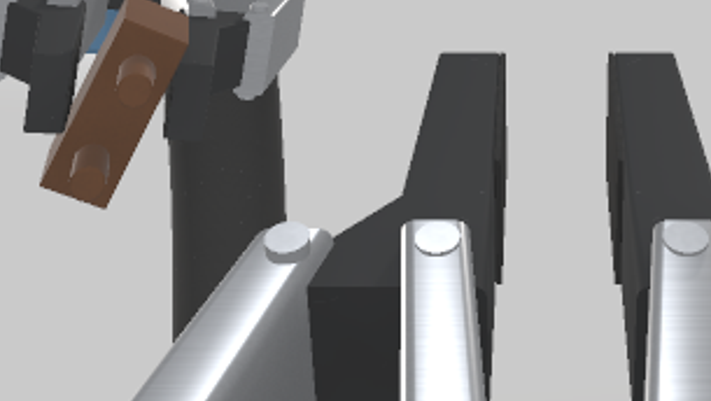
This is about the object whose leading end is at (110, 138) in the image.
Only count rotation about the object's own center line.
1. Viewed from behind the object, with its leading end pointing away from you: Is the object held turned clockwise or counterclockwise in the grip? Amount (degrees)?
counterclockwise, 18°
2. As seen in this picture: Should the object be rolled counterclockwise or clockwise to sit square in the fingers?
counterclockwise
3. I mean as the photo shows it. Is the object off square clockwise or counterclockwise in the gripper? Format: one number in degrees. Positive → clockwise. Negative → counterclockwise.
+18
